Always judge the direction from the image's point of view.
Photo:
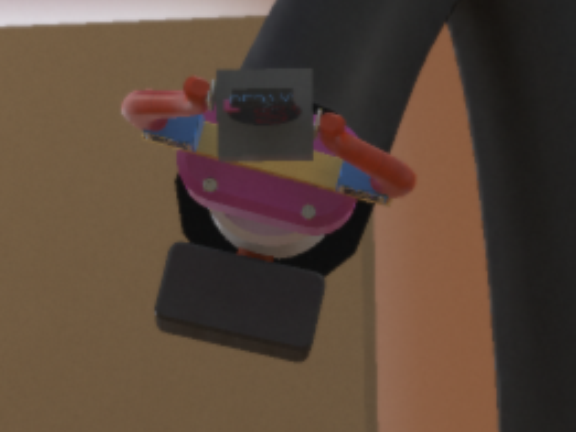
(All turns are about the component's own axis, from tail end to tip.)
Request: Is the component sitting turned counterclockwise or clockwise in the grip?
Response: Counterclockwise
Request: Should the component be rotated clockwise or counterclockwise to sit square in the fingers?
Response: Clockwise
